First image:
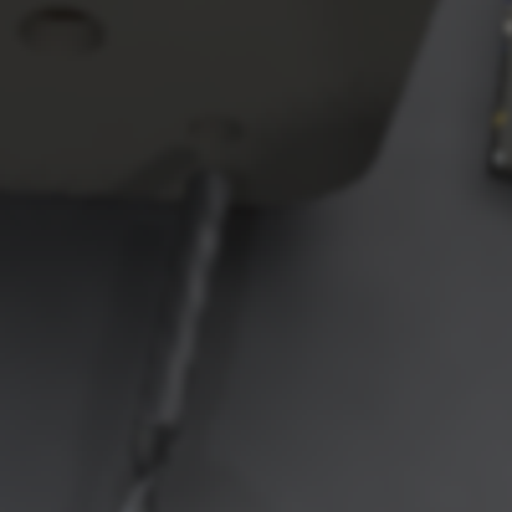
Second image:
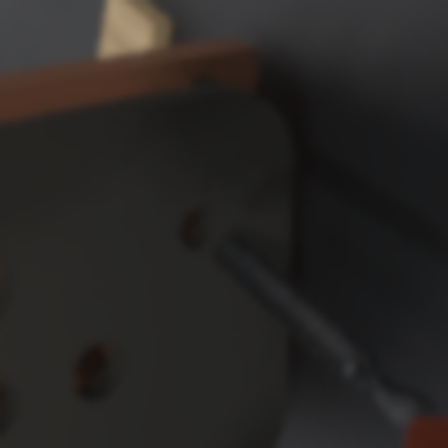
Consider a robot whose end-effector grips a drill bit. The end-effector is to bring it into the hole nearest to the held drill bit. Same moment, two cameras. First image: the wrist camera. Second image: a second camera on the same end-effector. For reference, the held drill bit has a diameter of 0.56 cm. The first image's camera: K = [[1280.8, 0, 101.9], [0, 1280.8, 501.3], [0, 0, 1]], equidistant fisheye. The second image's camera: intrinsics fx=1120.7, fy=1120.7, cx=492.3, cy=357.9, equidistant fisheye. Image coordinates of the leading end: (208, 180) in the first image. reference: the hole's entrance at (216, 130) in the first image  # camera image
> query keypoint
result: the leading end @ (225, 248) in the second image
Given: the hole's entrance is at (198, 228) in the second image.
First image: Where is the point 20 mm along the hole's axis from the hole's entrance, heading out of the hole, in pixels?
(212, 269)
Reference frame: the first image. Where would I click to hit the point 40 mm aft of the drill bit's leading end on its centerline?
(148, 474)
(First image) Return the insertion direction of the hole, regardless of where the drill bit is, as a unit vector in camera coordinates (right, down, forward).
[0.06, -0.96, 0.26]
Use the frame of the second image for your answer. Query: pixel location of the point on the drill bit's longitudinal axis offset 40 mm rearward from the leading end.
(387, 390)
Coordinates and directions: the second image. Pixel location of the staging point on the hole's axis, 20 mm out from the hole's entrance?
(275, 271)
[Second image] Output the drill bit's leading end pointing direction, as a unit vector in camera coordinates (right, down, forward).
[-0.68, -0.53, 0.51]
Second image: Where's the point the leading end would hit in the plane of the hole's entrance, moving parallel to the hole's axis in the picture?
(198, 233)
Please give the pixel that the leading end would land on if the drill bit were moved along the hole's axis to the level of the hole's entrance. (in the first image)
(209, 130)
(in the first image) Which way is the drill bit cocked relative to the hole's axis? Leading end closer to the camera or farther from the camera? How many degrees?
Farther, 4 degrees
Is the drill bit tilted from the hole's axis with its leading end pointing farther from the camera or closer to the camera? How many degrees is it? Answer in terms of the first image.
Farther, 4 degrees
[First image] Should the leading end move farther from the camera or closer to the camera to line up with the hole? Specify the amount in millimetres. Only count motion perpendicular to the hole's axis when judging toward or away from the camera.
Farther, 0.1 mm
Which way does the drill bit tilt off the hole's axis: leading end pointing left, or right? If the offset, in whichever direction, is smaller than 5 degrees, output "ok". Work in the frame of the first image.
Right
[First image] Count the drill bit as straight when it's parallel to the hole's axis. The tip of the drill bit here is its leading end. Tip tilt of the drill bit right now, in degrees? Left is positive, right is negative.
-8°
